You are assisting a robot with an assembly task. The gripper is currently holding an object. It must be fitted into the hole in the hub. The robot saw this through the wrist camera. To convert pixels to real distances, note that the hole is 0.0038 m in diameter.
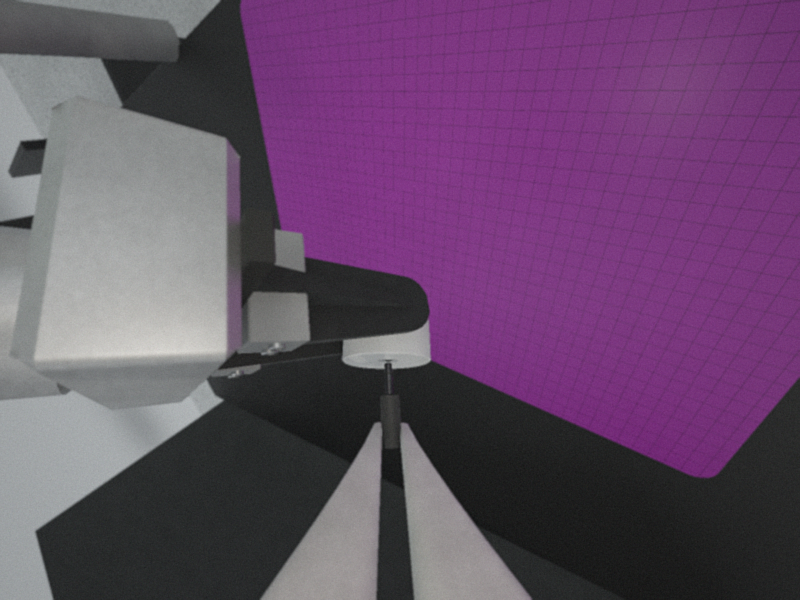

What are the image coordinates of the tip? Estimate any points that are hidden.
[388, 362]

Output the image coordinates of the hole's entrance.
[388, 360]

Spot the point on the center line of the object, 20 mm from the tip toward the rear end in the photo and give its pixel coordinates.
[390, 410]

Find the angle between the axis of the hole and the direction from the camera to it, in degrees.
80

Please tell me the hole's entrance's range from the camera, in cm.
15.6 cm

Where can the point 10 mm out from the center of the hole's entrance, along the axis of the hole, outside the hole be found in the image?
[388, 383]

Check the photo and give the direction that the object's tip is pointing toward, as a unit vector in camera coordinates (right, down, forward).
[-0.06, -0.94, 0.35]

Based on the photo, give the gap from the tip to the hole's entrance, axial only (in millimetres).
1.5

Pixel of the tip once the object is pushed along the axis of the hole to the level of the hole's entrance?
[388, 359]

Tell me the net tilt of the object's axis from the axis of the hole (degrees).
3
